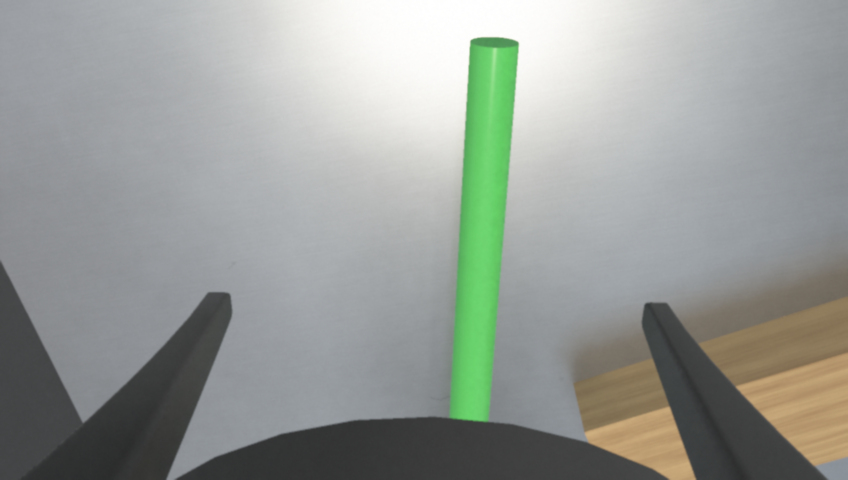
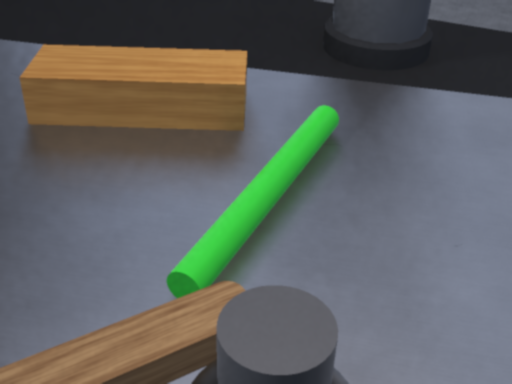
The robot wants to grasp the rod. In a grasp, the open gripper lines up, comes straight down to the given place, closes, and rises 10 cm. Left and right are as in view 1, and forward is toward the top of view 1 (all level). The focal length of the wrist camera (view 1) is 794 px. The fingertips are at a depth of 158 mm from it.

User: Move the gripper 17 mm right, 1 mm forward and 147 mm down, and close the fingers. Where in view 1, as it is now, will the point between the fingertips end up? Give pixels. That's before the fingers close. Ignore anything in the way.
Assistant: (487, 91)

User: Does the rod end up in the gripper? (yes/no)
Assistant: no

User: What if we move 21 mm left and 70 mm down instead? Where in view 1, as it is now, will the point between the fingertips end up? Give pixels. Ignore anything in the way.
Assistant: (364, 173)

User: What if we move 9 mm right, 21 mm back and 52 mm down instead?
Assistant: (472, 271)

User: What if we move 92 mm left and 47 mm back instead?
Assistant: (31, 477)

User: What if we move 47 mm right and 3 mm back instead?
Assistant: (670, 325)
